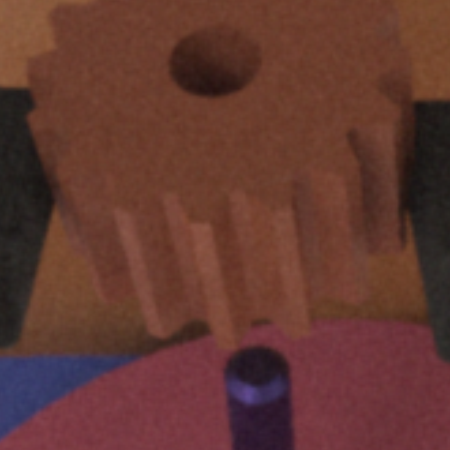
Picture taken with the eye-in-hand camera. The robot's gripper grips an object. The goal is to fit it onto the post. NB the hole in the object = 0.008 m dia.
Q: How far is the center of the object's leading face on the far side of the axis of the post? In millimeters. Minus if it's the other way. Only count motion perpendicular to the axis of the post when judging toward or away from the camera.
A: -1
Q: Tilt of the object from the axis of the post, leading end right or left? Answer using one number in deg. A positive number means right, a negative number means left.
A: 3
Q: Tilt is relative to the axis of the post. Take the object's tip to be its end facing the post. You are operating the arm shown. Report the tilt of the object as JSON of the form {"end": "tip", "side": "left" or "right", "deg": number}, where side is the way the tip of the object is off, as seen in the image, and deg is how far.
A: {"end": "tip", "side": "right", "deg": 3}
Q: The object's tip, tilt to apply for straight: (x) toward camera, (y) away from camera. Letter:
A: x
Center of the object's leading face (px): (239, 191)
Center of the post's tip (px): (256, 367)
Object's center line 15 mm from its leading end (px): (220, 88)
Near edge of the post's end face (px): (258, 386)
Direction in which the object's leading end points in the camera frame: [0.12, 0.71, 0.69]
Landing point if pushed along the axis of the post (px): (255, 373)
